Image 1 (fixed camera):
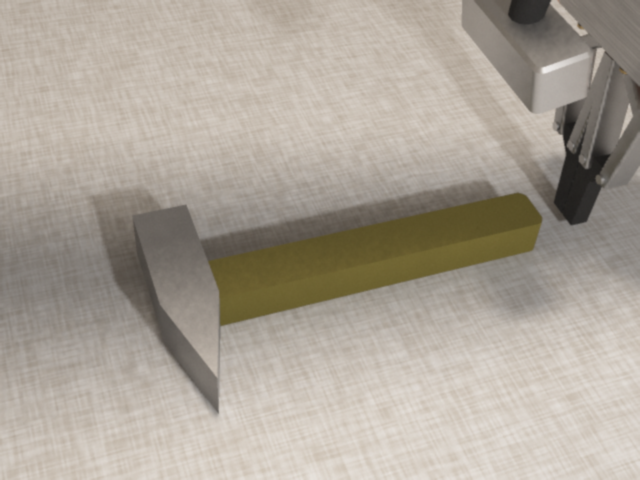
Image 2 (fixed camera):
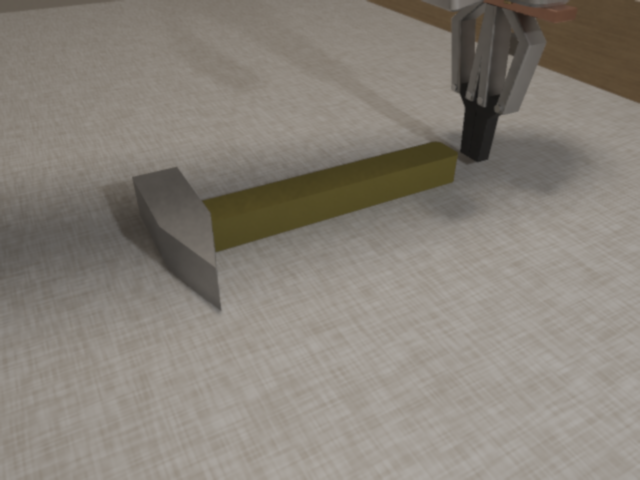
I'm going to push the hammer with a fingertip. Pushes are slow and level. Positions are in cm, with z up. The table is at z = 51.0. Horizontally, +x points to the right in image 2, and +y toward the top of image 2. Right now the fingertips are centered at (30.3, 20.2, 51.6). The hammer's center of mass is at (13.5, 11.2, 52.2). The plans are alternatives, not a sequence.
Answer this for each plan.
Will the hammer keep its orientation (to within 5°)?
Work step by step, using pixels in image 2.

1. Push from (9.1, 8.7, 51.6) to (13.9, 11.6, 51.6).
Center of mass: (196, 221)
Path: (101, 259) to (207, 227)
Looking along the push, its line passes 0.1 cm left of the center of mass.
That leaves almost no lever to turn it.
Answer: Yes.

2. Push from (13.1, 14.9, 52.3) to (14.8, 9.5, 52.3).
Center of mass: (196, 221)
Path: (201, 185) to (217, 239)
Looking along the push, its line passes 0.8 cm left of the center of mass.
Pushing on the left turns it clockwise.
Answer: No.

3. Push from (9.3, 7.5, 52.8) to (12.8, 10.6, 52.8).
Center of mass: (196, 221)
Path: (90, 254) to (178, 218)
The line of the push goes through the center of mass.
That leaves almost no lever to turn it.
Answer: Yes.

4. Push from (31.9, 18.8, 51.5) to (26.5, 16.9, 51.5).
Center of mass: (196, 221)
Path: (503, 166) to (425, 180)
Looking along the push, its line passes 1.1 cm right of the center of mass.
The fingertip meets that side 35° from head-on, so it slides along it, and the force ends up near the center of mass.
Answer: Yes.

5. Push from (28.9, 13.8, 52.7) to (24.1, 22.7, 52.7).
Center of mass: (196, 221)
Path: (476, 189) to (378, 125)
Looking along the push, its line passes 14.8 cm right of the center of mass.
Pushing on the right turns it counterclockwise.
Answer: No.

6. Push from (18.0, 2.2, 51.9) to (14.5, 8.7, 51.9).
Center of mass: (196, 221)
Path: (270, 352) to (208, 254)
Looking along the push, its line passes 0.3 cm left of the center of mass.
The fingertip meets that side 74° from head-on, so it slides along it, and the force ends up left of the center of mass.
That turns it clockwise.
Answer: No.

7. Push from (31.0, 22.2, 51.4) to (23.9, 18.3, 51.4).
Center of mass: (196, 221)
Path: (477, 145) to (379, 171)
Looking along the push, its line passes 1.3 cm right of the center of mass.
The fingertip meets that side 81° from head-on, so it slides along it, and the force ends up near the center of mass.
Answer: Yes.

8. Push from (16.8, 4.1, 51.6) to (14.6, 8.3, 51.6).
Center of mass: (196, 221)
Path: (245, 323) to (209, 264)
Looking along the push, its line passes 0.4 cm left of the center of mass.
The fingertip meets that side 73° from head-on, so it slides along it, and the force ends up left of the center of mass.
That turns it clockwise.
Answer: No.
